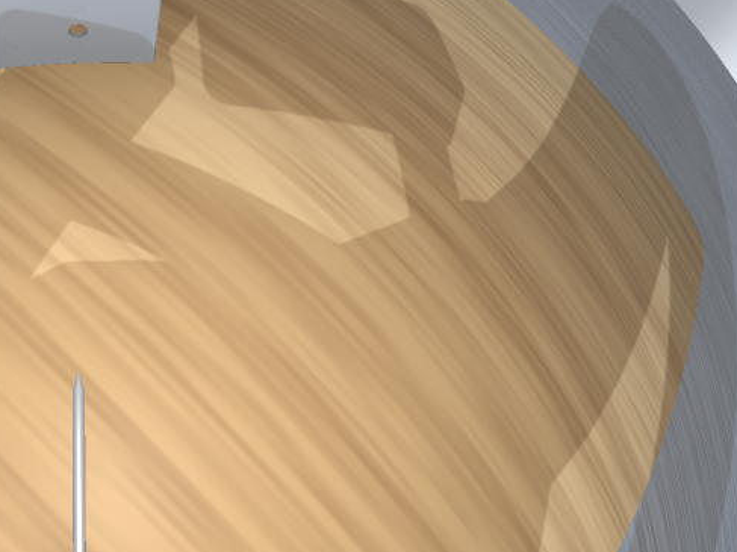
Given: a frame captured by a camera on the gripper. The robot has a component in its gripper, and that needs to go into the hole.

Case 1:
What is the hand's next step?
It's lined up and straight, so slide it straight in.
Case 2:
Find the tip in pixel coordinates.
(78, 372)
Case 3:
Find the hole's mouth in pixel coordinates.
(77, 31)
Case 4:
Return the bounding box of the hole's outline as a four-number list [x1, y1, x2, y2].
[67, 24, 87, 37]
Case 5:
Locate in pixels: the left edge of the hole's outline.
(67, 31)
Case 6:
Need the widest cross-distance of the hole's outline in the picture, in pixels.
20
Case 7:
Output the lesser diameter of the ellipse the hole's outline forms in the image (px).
14
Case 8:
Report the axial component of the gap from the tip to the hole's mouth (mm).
81.5
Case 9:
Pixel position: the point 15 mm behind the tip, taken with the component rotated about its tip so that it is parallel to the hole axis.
(79, 469)
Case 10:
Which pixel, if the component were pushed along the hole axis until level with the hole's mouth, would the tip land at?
(80, 29)
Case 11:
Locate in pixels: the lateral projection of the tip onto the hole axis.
(74, 373)
